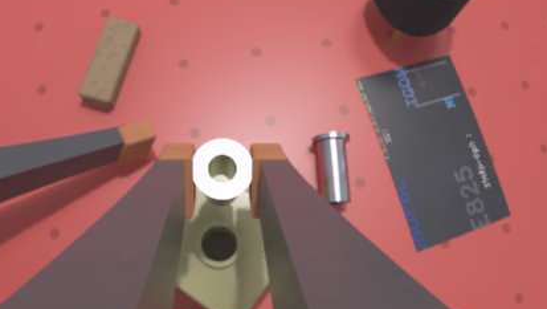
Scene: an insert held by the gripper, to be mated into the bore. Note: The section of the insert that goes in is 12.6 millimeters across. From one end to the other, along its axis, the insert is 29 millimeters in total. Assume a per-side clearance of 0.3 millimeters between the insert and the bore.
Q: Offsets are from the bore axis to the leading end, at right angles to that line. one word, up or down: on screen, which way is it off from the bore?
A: up

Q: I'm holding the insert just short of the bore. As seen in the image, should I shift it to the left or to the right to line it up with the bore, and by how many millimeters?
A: To the left, 0.7 mm
